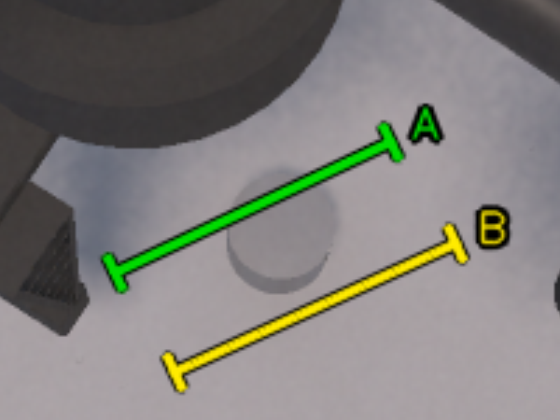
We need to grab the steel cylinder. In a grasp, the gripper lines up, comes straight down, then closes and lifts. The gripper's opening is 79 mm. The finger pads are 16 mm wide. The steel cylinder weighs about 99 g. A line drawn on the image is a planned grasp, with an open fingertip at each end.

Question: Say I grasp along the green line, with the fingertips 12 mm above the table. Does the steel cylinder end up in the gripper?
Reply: Yes.
